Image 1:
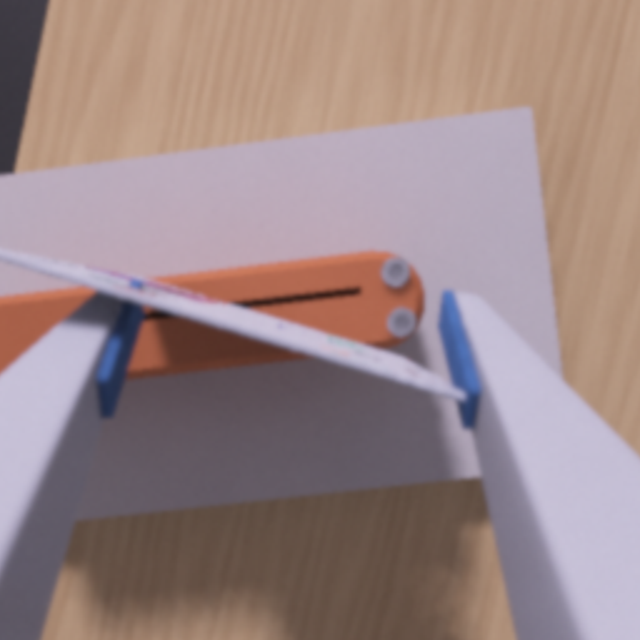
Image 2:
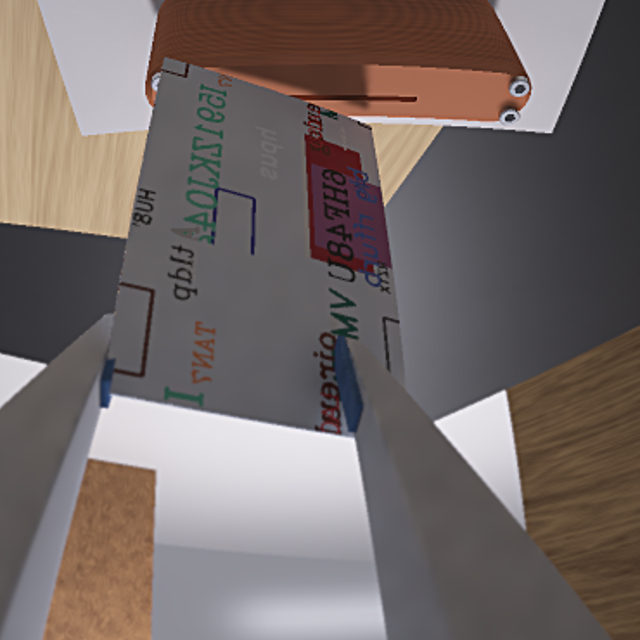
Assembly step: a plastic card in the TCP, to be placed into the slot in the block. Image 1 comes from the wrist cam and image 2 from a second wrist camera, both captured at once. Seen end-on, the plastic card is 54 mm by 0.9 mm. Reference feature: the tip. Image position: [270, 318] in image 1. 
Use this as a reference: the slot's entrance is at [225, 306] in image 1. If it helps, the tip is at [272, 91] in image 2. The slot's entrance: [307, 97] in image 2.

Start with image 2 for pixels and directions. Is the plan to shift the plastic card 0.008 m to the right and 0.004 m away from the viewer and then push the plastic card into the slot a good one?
Not yet. Swing the plastic card's tail end 3 degrees away from the viewer, pivoting on its tip. Roll it 24 degrees anticlockwise, as seen from its tail end. Then make that move, and push it straight in.
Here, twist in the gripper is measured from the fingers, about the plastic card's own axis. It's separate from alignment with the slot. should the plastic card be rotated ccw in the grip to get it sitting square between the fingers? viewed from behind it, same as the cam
yes
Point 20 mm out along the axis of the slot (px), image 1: [210, 301]
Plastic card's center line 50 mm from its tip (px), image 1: [251, 321]
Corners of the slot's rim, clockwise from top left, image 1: [95, 318], [357, 286], [358, 295], [96, 326]
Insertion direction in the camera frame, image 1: [0.05, -0.02, 1.00]
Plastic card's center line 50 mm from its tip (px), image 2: [272, 247]
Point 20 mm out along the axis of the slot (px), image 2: [313, 152]
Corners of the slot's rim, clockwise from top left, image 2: [198, 98], [414, 97], [413, 102], [199, 104]
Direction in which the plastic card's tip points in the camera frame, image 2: [0.03, -0.89, 0.46]
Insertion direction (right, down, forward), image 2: [0.00, -0.91, 0.42]
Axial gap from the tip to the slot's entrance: 0.001 m
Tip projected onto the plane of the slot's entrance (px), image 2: [272, 87]
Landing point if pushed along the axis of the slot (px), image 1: [270, 319]
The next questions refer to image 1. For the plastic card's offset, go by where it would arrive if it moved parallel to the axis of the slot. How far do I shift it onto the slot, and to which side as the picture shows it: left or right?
9 mm to the left
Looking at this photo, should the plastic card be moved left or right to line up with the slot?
It should be moved left.
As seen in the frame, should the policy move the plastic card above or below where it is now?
Above
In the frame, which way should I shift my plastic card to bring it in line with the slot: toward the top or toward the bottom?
top
